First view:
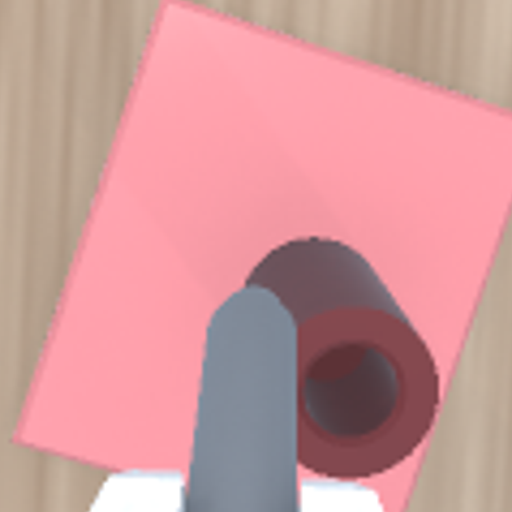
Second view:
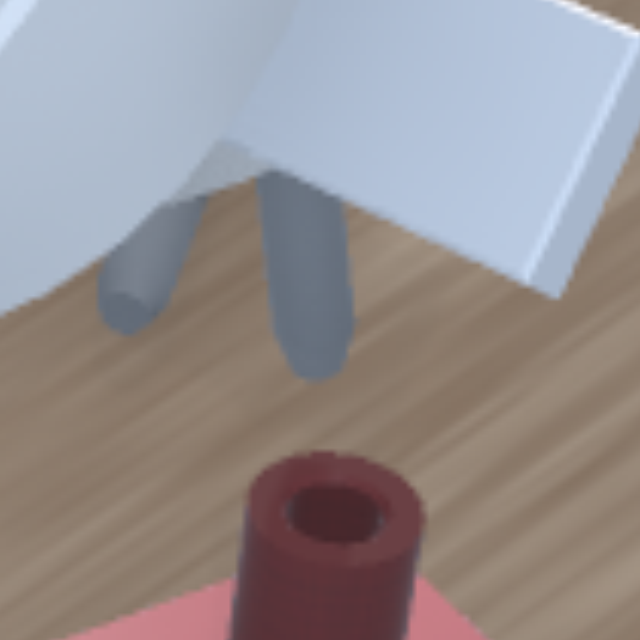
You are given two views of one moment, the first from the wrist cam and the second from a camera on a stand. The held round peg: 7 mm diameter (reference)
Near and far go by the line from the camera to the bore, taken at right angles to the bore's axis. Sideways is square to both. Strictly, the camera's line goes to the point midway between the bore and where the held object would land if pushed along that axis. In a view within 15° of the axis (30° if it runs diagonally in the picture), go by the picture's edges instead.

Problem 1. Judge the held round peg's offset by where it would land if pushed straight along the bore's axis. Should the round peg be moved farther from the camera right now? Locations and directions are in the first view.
Yes
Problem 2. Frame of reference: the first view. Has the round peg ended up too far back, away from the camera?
No
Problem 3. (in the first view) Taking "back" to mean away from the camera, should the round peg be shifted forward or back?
back
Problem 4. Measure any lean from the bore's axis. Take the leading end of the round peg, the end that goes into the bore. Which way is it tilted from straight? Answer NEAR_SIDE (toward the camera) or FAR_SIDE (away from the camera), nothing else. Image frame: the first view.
NEAR_SIDE
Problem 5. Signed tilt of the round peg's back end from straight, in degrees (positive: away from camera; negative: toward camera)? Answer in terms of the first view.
+7°
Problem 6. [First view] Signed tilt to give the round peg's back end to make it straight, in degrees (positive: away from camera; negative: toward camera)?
-7°
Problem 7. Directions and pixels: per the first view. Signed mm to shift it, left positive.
-5.0 mm
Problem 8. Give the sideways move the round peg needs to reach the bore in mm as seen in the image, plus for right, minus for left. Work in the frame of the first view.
+5.0 mm
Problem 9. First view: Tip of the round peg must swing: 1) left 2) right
1
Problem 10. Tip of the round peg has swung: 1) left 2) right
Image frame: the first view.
2
